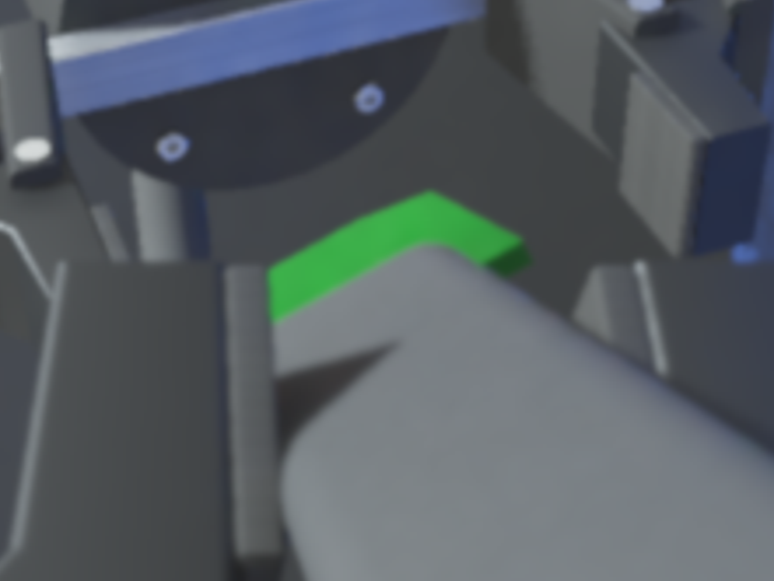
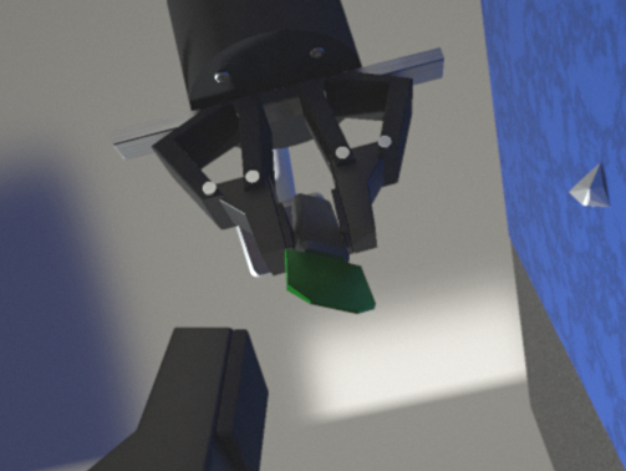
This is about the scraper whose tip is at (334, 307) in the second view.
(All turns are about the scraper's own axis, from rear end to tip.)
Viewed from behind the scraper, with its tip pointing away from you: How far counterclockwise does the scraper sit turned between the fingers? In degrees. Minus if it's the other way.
29.6
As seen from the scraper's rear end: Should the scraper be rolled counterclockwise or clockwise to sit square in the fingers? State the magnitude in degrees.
29.6° clockwise
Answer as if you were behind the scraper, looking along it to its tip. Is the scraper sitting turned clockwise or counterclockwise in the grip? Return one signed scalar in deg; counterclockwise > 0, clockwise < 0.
29.6
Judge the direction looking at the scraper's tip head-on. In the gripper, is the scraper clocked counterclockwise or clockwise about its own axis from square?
clockwise
